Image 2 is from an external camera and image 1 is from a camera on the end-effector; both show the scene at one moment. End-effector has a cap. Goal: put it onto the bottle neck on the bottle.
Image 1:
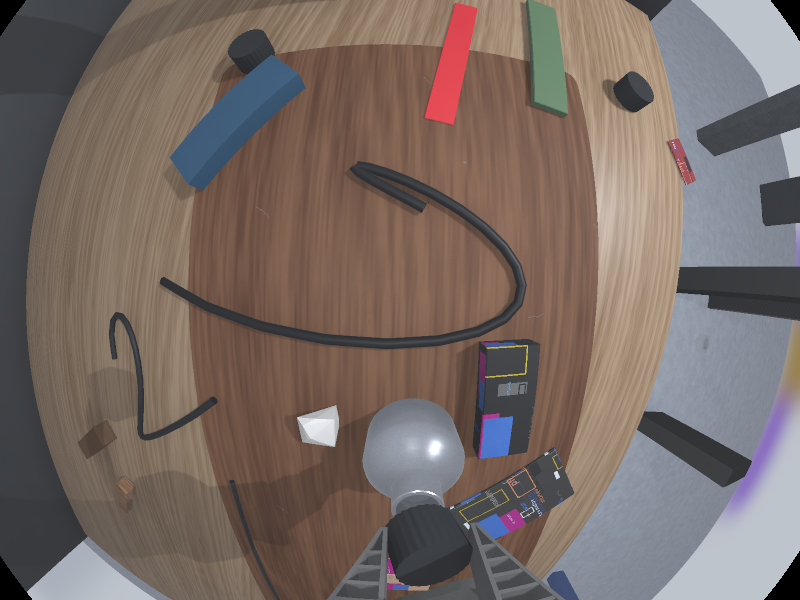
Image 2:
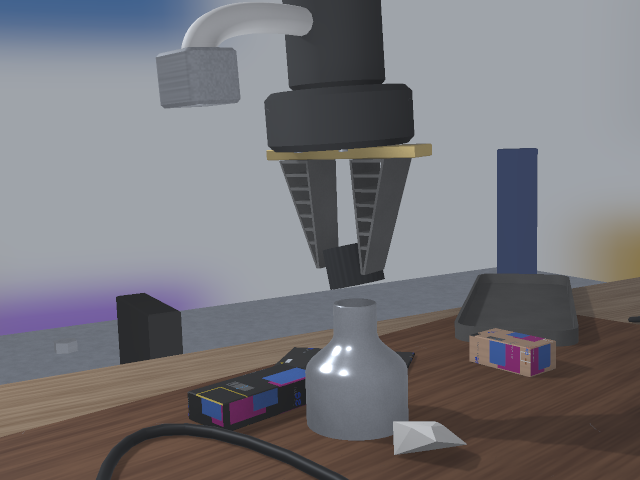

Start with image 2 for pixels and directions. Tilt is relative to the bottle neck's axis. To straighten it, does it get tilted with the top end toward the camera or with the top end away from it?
Top toward

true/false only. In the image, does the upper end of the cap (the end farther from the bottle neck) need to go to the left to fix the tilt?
false

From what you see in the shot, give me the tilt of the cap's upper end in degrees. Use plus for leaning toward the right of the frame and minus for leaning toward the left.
-10°

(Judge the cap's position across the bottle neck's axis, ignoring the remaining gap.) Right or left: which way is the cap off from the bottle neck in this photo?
It's off to the right.

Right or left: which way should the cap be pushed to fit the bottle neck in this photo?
It should be pushed to the left.

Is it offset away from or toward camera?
Away

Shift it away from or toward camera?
Toward
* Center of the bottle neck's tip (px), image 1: (417, 509)
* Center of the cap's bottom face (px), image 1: (418, 528)
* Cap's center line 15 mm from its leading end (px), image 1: (429, 553)
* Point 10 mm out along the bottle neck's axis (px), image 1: (419, 525)
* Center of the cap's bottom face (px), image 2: (357, 284)
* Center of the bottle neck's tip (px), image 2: (354, 302)
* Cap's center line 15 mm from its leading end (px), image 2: (352, 257)
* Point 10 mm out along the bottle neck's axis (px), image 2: (354, 284)
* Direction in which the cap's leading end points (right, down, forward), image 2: [0.20, 0.98, -0.04]
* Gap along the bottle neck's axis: 9.8 mm
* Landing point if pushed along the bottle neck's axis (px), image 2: (358, 301)
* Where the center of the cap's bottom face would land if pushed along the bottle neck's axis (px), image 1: (417, 513)

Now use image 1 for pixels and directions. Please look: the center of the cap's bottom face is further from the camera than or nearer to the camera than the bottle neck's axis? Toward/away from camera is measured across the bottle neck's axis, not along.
Further

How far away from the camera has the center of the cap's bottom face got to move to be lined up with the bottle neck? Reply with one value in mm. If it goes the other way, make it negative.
-2.5
